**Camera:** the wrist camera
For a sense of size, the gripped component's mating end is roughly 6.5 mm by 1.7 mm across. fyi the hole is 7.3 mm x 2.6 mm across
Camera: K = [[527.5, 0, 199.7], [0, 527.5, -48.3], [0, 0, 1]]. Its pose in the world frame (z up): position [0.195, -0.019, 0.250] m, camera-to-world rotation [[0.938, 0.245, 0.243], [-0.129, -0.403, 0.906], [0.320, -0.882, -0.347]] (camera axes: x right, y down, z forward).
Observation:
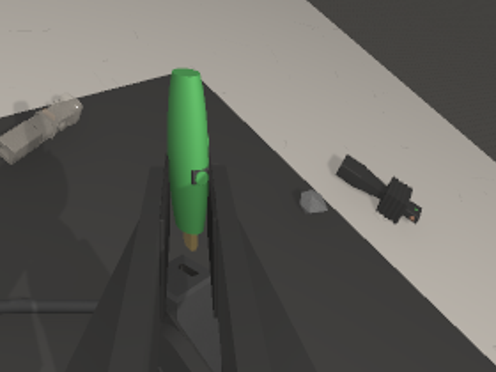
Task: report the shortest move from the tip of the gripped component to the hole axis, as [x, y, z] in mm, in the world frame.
[-0.5, 1.0, -0.6]
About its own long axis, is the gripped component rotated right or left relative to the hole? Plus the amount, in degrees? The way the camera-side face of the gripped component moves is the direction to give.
Unclear from this view: probably between 30 deg left and 0 deg. A closer look or another angle would help.
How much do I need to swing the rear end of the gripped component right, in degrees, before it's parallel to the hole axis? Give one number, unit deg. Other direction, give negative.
0
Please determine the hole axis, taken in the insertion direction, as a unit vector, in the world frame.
[0.27, -0.41, -0.87]
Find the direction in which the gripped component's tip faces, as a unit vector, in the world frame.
[0.27, -0.41, -0.87]
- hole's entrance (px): x=187, y=270
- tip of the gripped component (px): x=189, y=247
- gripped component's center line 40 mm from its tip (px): x=186, y=105
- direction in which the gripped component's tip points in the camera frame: [0.02, 1.00, 0.00]
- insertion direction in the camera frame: [0.02, 1.00, 0.00]
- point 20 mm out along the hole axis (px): x=185, y=199
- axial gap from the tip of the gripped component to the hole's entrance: 7.1 mm
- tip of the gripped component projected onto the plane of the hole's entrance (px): x=190, y=272
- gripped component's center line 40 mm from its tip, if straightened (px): x=186, y=105
